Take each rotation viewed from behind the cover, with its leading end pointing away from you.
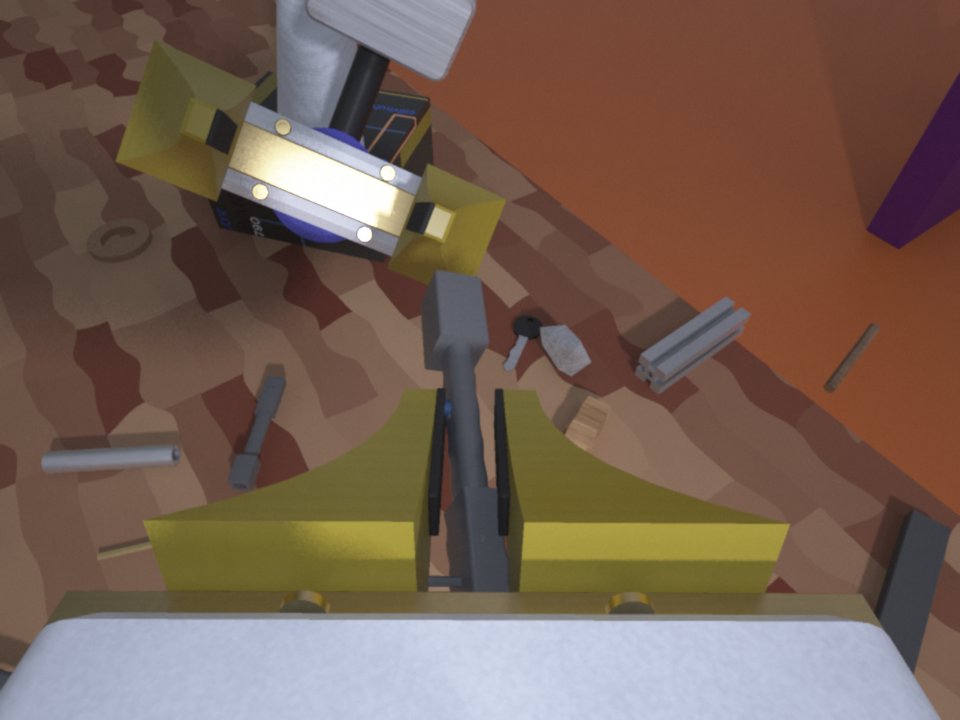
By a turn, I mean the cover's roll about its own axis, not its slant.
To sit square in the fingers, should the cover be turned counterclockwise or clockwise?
Counterclockwise

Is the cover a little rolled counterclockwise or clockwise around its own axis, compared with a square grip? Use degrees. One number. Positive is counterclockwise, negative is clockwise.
-19
